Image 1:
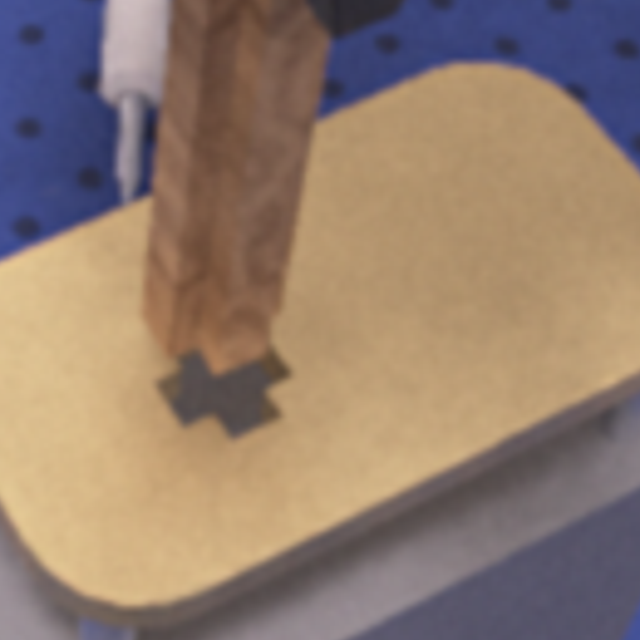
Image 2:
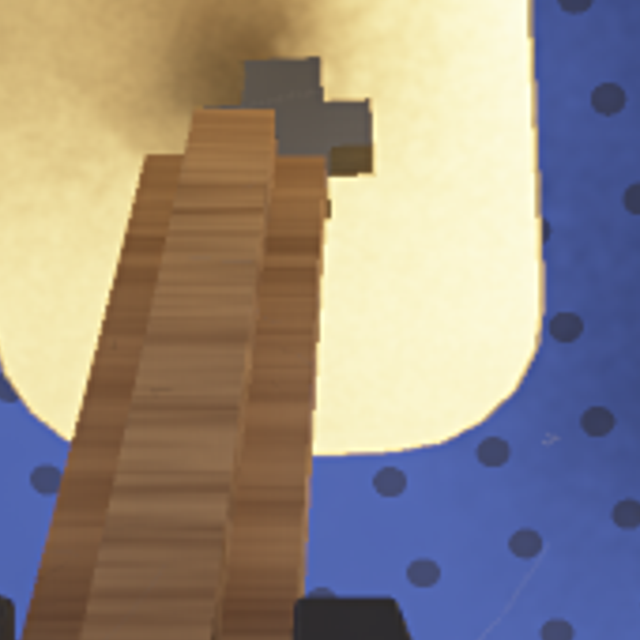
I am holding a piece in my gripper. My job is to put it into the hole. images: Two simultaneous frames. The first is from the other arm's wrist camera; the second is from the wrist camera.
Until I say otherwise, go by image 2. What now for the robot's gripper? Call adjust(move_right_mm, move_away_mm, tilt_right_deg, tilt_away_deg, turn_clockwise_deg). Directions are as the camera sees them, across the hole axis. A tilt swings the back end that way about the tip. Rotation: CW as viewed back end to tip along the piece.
adjust(2.7, -0.8, 0, 0, -4)
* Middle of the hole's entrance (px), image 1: (223, 379)
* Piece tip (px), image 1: (210, 314)
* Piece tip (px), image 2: (235, 192)
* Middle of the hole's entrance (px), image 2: (285, 141)
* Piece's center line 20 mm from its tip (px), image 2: (211, 353)
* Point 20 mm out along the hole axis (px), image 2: (269, 285)
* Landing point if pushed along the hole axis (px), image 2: (242, 147)
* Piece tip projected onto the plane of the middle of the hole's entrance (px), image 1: (204, 356)
